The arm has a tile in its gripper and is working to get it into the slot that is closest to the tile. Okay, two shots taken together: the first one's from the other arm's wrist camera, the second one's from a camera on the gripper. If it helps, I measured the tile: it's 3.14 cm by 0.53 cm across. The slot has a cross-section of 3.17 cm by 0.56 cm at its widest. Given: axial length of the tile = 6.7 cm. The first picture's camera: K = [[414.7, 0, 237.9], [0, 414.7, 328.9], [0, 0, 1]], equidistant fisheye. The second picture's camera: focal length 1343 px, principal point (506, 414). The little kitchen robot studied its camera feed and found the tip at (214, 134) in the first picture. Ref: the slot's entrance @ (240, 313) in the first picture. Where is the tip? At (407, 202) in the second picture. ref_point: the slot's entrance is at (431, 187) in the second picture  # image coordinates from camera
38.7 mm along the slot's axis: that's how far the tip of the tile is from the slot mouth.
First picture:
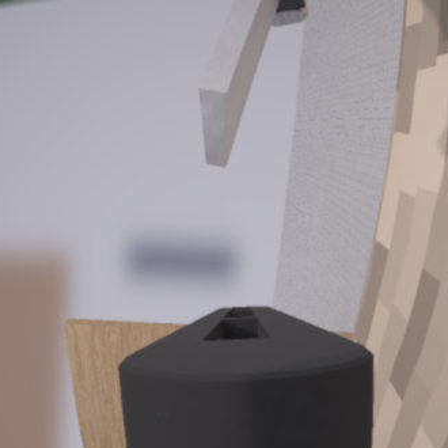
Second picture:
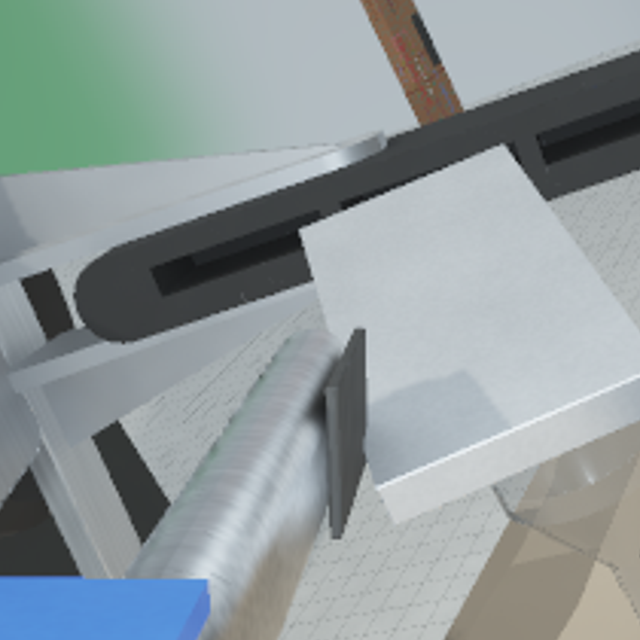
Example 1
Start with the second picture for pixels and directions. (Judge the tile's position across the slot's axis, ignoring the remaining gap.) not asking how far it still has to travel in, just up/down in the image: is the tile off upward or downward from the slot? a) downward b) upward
b
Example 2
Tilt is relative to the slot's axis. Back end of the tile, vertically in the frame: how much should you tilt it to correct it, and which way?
12.4°, up
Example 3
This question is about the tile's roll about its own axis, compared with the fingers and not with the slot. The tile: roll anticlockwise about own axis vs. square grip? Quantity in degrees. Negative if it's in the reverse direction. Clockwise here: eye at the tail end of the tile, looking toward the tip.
19.1
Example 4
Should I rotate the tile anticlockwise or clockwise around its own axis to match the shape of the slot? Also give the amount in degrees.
Clockwise, 1.5 deg
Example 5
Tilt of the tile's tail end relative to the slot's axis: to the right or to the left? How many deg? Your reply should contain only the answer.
Right, 14.1 deg
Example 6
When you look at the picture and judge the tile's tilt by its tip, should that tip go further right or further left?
The tip should go further right.
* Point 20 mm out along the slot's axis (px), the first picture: (236, 216)
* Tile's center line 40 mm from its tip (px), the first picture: (255, 15)
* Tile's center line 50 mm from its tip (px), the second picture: (488, 365)
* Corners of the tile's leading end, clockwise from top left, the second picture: (298, 229), (502, 143), (514, 175), (313, 260)
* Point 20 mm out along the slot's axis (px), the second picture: (424, 206)
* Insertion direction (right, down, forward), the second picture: [0.00, -0.31, 0.95]
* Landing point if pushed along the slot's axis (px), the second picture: (423, 166)
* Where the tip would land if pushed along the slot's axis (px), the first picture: (221, 314)
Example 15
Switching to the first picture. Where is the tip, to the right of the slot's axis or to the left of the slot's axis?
Left
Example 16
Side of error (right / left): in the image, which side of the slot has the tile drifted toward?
Left
